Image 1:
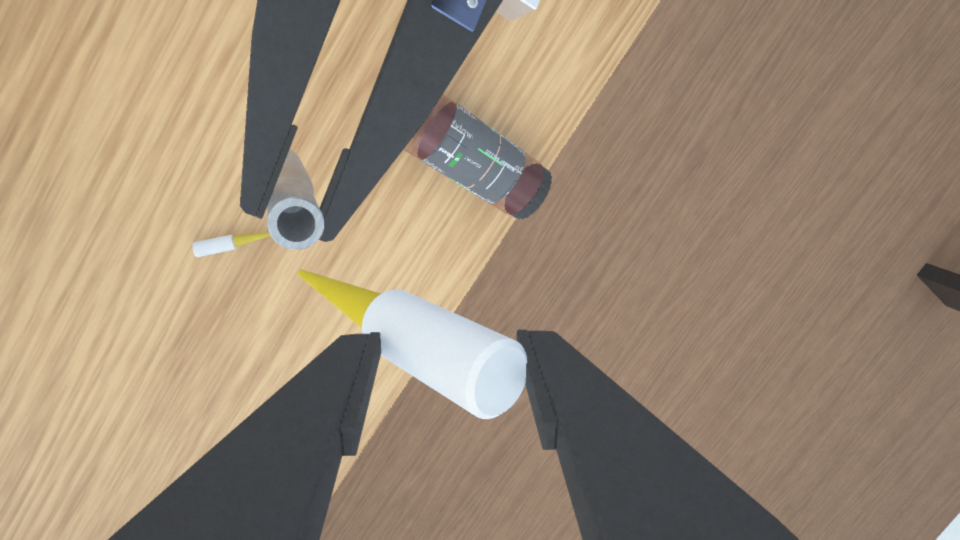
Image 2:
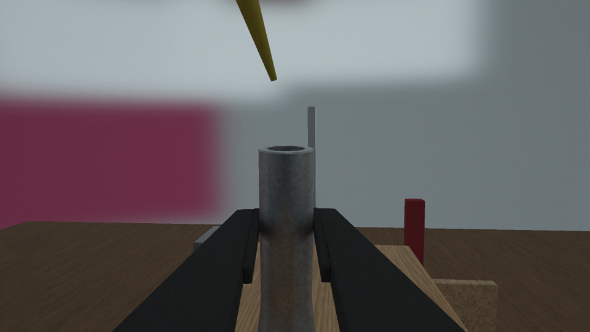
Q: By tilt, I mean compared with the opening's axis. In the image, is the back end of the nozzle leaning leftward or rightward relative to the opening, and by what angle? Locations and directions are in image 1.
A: Rightward, 21°
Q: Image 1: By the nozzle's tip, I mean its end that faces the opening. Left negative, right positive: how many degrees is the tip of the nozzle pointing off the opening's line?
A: -21°
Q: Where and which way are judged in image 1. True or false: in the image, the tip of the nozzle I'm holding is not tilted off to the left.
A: False
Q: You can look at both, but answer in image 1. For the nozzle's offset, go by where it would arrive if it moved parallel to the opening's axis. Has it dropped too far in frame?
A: Yes
